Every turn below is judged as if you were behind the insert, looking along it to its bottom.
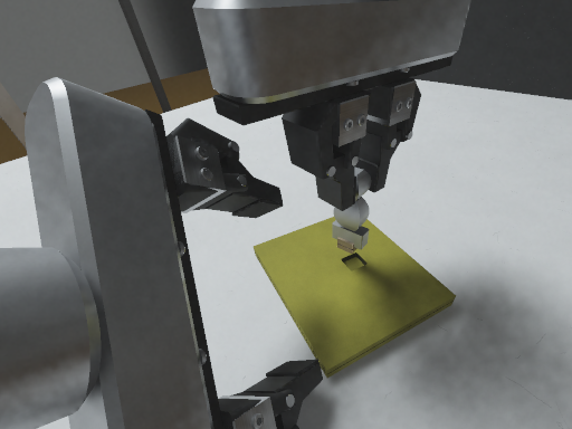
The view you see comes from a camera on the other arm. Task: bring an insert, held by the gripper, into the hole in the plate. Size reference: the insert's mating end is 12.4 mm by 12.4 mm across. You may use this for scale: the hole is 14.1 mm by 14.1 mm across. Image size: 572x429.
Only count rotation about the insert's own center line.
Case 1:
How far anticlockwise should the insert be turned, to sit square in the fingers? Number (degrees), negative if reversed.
-11
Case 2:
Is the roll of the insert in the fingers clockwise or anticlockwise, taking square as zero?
anticlockwise
